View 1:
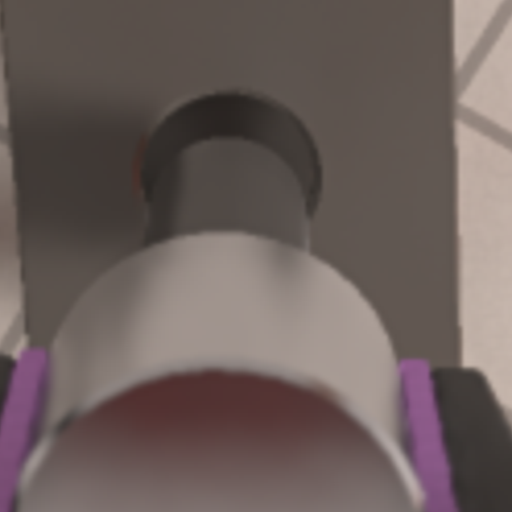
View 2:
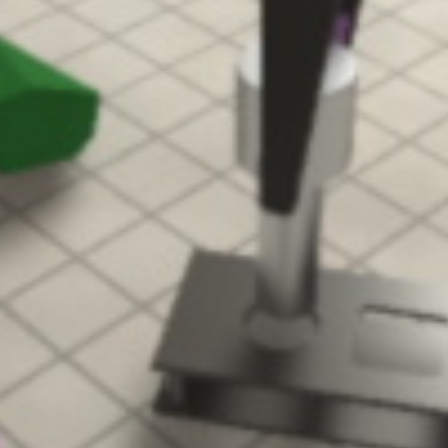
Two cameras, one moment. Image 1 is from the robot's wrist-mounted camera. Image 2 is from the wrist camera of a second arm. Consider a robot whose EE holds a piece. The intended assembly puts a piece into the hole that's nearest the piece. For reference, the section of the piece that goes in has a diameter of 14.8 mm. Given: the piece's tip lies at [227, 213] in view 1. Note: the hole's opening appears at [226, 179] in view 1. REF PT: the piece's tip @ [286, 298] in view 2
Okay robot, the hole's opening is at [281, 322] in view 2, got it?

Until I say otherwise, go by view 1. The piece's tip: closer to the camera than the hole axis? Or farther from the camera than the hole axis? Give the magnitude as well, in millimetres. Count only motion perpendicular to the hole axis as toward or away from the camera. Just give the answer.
farther, 0.9 mm
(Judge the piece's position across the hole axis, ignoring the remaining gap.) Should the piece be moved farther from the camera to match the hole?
No
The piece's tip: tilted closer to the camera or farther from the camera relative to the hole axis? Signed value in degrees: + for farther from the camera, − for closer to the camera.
0
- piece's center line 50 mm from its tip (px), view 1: [220, 446]
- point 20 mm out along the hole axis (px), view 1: [224, 248]
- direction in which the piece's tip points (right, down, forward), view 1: [-0.01, -0.24, 0.97]
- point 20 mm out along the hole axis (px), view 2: [284, 258]
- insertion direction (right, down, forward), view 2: [-0.04, 0.77, 0.63]
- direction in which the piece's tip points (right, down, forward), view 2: [-0.04, 0.78, 0.63]
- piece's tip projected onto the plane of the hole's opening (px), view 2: [285, 322]
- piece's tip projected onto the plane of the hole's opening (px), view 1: [228, 188]
